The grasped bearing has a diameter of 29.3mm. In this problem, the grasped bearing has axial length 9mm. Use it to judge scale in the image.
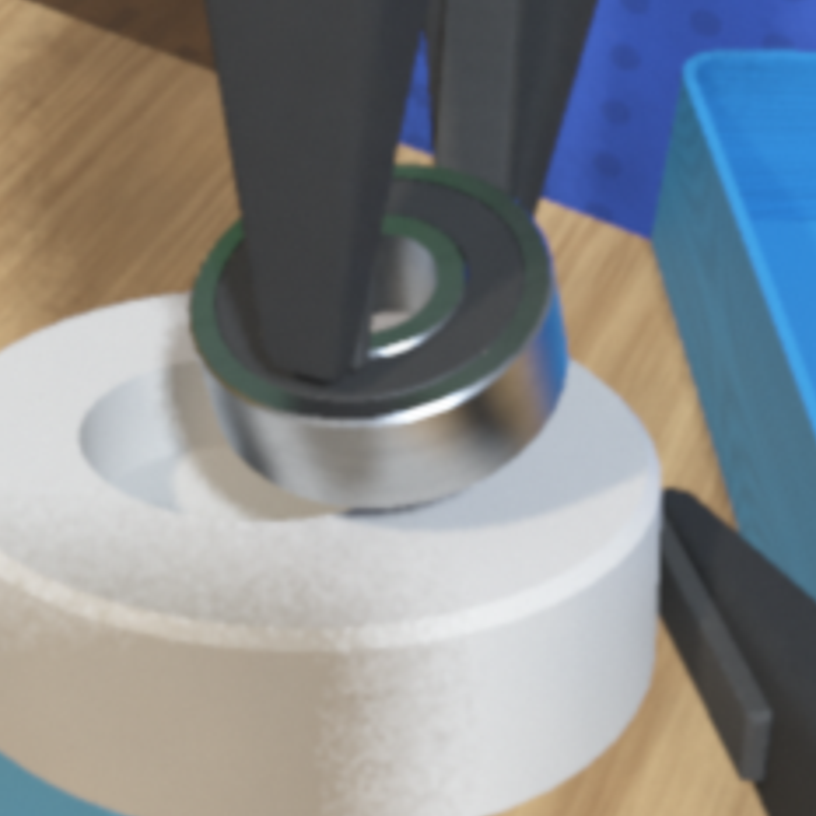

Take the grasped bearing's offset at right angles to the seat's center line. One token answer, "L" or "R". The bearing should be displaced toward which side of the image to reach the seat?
L
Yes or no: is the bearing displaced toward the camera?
Yes
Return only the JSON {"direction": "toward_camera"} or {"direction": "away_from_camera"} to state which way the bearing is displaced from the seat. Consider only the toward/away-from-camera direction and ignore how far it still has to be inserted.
{"direction": "toward_camera"}
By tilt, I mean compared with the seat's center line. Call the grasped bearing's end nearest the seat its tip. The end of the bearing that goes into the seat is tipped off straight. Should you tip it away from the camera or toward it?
toward
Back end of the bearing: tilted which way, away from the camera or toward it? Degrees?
Toward the camera, 21°
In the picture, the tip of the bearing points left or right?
right
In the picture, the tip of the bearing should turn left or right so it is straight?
left
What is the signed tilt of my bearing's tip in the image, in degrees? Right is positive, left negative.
11°
